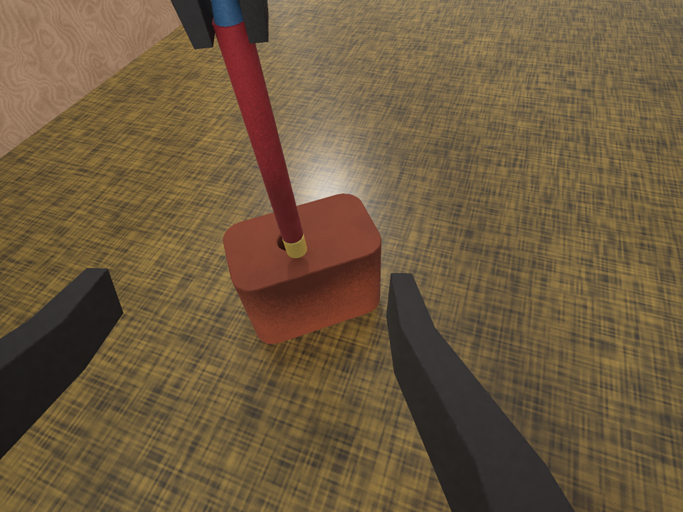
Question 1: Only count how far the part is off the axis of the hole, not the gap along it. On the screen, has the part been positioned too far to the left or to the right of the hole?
It has been positioned too far to the right.

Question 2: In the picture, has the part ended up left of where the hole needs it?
No

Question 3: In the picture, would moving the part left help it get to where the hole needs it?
Yes

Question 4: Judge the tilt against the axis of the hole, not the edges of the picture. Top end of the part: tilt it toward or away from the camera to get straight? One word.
away

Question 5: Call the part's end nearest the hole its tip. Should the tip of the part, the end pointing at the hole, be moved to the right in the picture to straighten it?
No

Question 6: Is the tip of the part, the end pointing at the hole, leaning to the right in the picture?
Yes

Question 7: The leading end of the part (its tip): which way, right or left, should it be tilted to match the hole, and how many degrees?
Left, 2.0°

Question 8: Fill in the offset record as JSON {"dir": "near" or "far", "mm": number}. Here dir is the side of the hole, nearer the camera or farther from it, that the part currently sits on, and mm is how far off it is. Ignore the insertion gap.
{"dir": "near", "mm": 11.7}

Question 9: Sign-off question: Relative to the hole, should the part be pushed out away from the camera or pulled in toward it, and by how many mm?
Out away from the camera, 11.7 mm
